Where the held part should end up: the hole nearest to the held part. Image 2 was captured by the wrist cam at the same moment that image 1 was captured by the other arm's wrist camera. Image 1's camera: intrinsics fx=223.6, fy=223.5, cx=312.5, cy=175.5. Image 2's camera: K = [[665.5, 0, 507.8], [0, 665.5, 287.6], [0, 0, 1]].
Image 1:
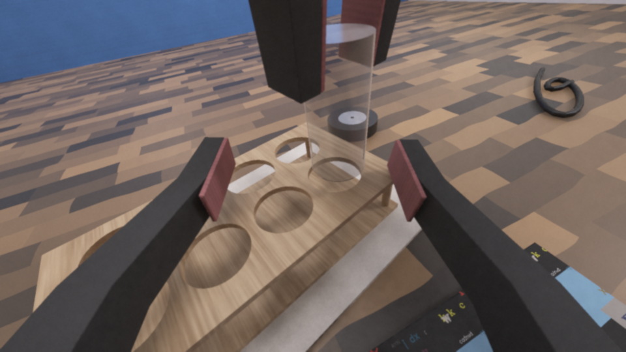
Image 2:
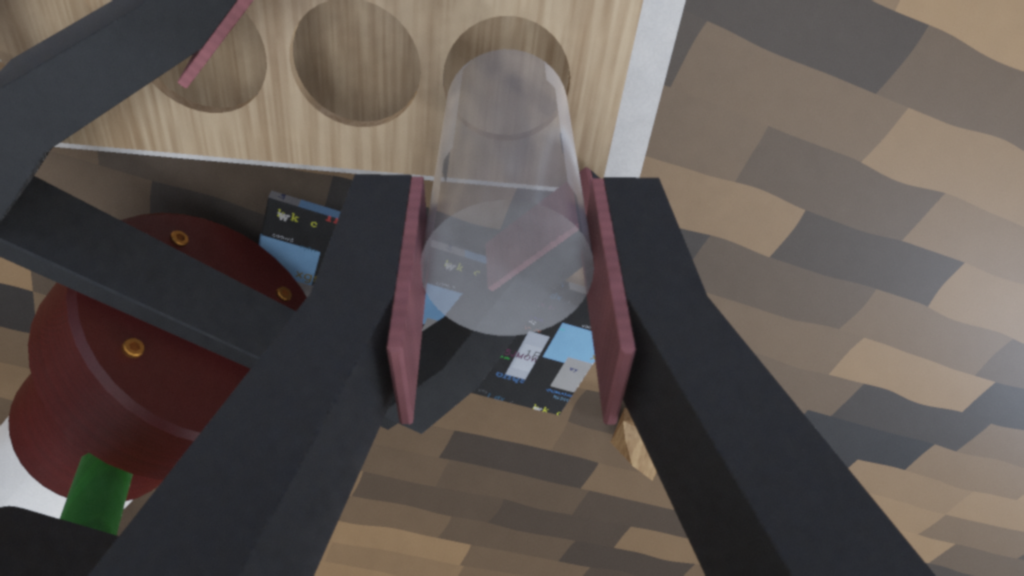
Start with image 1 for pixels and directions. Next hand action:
Move the held part 2.2 mm left and 2.1 mm away from the camera. Then push it straight in.

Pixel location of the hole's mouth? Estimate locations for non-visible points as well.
(334,173)

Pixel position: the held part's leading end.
(337,164)

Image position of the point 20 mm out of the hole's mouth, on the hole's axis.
(332,143)

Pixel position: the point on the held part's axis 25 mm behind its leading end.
(336,122)

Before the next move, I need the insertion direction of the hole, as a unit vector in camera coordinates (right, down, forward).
[0.11, 0.74, 0.66]

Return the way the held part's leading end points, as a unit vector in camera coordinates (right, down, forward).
[0.09, 0.72, 0.69]

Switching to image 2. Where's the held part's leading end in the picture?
(506,107)

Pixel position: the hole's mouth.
(506,81)

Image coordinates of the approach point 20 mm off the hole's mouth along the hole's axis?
(508,117)

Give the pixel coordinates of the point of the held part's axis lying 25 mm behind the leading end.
(506,162)

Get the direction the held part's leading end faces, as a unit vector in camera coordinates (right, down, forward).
[0.00, -0.64, 0.77]

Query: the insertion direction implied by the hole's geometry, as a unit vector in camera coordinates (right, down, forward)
[-0.02, -0.62, 0.79]

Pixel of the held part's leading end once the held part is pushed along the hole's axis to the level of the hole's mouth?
(506,94)

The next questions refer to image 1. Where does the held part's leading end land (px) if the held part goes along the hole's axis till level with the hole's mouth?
(338,175)
